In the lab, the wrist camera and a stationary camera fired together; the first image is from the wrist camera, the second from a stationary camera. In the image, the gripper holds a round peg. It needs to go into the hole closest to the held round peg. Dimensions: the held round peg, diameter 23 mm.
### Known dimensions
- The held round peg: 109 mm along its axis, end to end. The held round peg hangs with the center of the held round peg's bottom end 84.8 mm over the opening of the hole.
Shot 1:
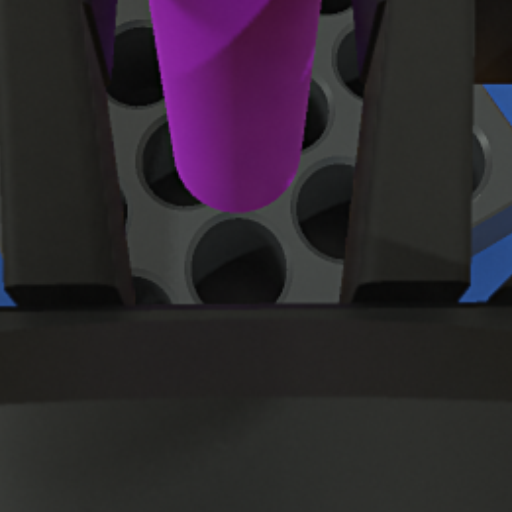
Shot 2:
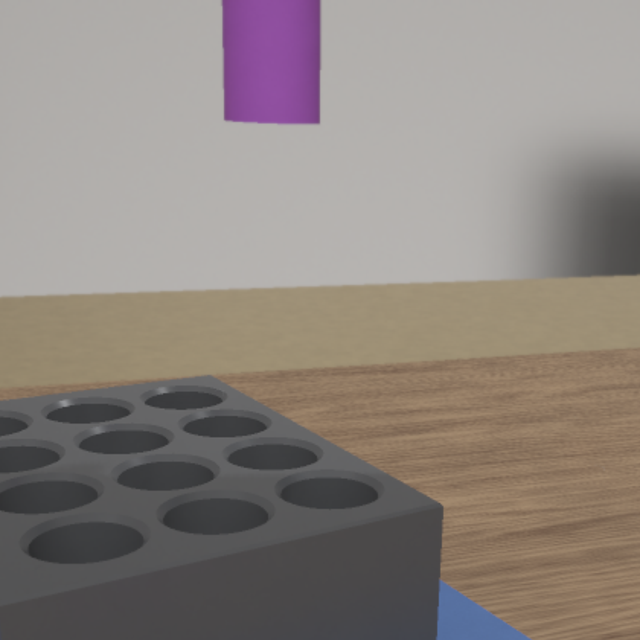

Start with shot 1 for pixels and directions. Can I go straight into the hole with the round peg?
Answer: Yes. It's lined up and straight, so push it straight in.
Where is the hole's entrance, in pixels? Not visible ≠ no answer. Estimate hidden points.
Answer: (238, 266)
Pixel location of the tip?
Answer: (237, 147)
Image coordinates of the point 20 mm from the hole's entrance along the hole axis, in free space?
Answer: (238, 244)
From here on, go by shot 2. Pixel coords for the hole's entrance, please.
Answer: (272, 452)
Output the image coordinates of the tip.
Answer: (272, 121)
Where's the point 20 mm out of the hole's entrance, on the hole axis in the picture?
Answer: (272, 380)
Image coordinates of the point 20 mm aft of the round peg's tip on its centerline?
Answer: (271, 32)
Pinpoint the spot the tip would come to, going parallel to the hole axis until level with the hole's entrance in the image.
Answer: (273, 453)
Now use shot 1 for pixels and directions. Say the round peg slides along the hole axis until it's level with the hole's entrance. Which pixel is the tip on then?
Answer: (238, 267)
